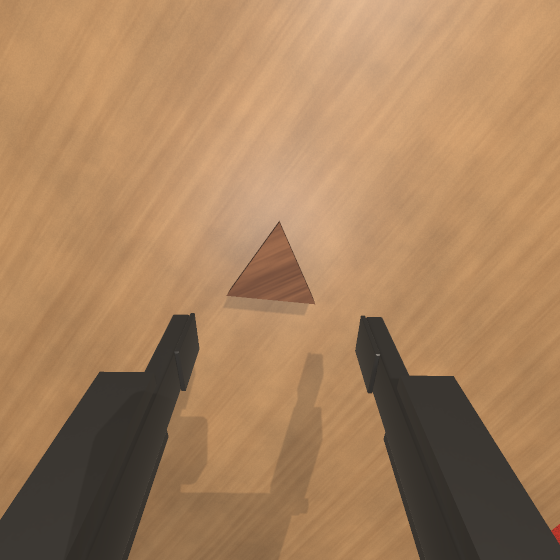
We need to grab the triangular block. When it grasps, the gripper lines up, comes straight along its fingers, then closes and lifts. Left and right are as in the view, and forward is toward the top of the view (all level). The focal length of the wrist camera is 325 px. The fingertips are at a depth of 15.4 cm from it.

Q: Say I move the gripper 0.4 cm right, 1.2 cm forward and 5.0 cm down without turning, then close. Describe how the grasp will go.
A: It's held firmly, and lifts cleanly.

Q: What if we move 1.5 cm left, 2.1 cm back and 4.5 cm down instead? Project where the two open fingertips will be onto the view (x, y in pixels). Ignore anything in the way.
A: (193, 334) and (314, 335)

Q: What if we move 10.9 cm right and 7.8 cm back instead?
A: (411, 467) and (554, 469)

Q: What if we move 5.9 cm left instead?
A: (72, 331) and (233, 333)

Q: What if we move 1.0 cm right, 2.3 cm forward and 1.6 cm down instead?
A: (221, 277) and (371, 279)
